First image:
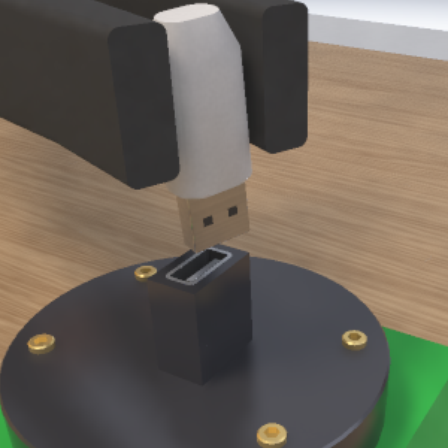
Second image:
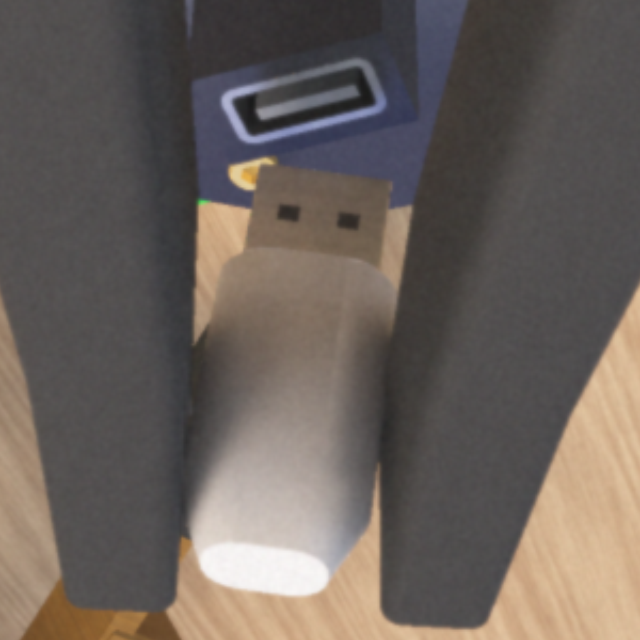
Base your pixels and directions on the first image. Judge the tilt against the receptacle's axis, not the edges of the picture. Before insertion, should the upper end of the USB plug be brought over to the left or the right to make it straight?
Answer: right

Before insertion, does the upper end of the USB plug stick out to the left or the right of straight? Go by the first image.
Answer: left

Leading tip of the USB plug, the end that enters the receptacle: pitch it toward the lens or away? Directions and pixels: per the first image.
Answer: Toward the lens

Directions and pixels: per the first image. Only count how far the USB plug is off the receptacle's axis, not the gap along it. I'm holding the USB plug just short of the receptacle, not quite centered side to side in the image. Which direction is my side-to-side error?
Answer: Rightward.

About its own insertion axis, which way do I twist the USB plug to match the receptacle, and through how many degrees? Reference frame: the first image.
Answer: Counterclockwise, through 24 degrees.

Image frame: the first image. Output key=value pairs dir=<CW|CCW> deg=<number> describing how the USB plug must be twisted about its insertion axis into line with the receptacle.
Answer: dir=CCW deg=24

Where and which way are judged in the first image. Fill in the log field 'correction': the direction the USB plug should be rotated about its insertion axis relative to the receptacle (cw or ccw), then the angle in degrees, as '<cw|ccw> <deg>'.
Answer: ccw 24

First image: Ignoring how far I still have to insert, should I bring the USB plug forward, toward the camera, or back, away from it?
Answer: I should bring it back.

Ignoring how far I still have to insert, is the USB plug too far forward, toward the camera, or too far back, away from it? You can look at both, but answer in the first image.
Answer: It's too far forward.

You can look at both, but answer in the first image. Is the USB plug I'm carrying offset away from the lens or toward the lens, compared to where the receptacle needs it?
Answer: It's offset toward the lens.
